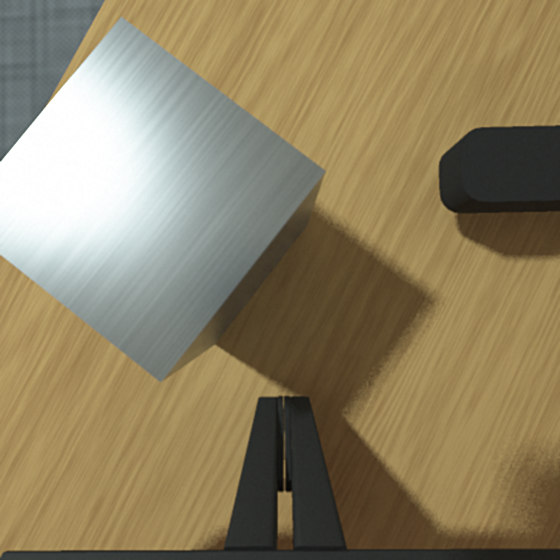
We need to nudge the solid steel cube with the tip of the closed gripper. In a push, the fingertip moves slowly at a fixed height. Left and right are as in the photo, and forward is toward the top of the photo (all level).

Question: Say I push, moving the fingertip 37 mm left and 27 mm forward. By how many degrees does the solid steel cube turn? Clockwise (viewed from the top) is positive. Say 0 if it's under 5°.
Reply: 20
